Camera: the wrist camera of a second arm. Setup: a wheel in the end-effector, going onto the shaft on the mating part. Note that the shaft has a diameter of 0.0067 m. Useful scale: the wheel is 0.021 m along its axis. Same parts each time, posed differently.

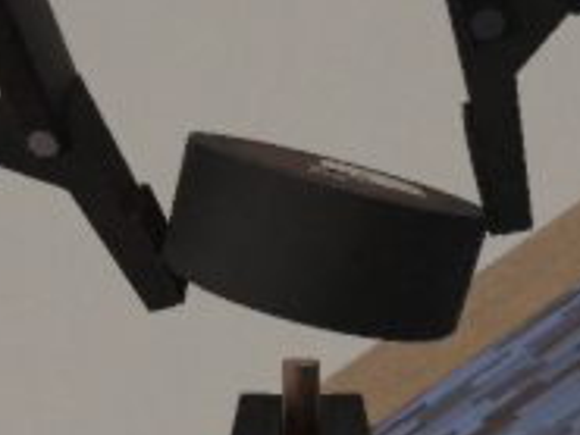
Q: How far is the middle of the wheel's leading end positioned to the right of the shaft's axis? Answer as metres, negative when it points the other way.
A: 0.0014
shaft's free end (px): (300, 362)
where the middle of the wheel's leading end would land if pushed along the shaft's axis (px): (309, 354)

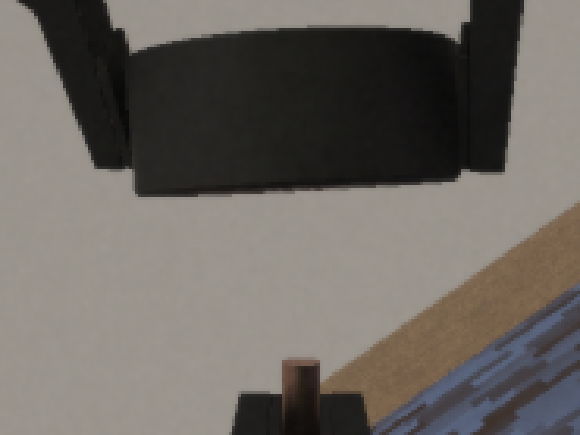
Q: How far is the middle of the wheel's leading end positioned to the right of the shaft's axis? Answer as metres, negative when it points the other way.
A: -0.0005
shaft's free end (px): (300, 362)
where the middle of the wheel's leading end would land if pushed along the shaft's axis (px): (297, 364)

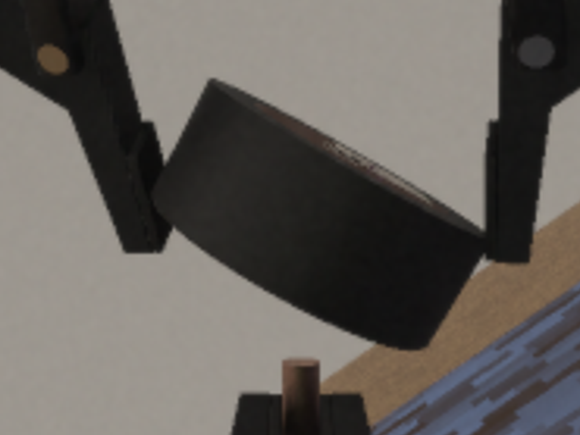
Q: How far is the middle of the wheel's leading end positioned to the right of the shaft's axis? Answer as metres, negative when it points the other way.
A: -0.0018
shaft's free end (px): (300, 362)
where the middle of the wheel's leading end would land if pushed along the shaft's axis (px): (290, 361)

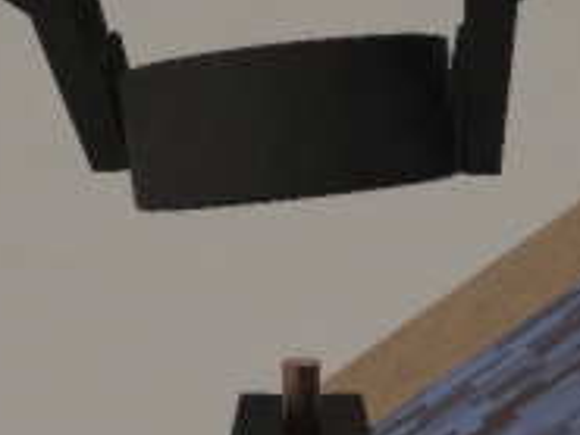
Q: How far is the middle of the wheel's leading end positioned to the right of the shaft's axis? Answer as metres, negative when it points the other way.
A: -0.0007
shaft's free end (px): (300, 362)
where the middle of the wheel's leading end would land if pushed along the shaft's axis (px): (297, 363)
